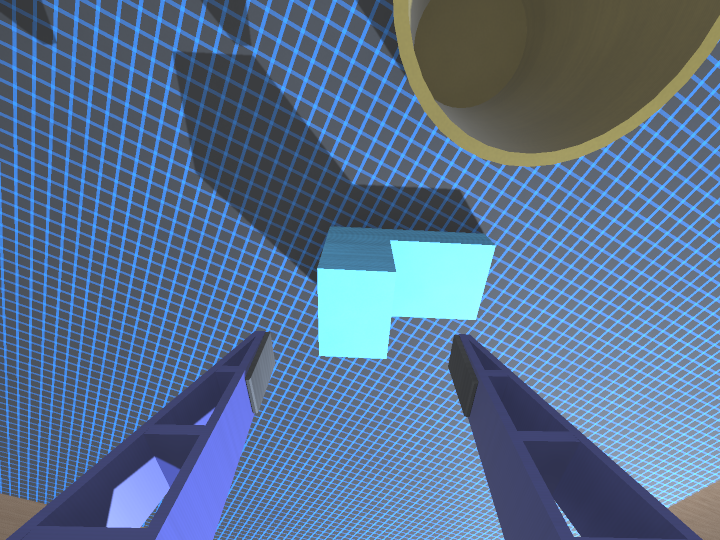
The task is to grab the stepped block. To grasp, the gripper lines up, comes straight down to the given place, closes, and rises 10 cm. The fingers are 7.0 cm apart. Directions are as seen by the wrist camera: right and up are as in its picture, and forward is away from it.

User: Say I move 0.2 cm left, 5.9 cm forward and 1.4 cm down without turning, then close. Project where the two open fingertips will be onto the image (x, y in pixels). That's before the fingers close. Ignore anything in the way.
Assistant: (298, 346) and (417, 347)

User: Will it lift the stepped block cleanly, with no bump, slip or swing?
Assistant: No
